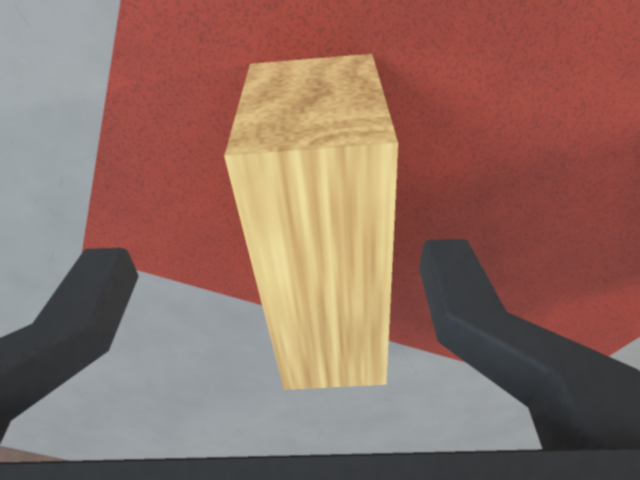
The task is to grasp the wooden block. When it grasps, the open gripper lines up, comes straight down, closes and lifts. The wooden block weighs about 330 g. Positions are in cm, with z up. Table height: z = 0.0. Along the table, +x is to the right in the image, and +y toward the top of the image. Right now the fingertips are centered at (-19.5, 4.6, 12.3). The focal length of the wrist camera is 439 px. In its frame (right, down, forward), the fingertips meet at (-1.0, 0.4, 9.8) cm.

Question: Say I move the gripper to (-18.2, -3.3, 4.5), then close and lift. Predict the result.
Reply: It's held firmly, and lifts cleanly.

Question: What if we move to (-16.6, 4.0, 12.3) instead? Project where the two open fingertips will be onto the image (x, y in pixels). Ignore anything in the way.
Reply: (266, 282) and (540, 275)

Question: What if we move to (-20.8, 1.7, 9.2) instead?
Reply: (148, 260) and (348, 255)

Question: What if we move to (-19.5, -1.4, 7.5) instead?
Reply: (213, 286) and (375, 282)
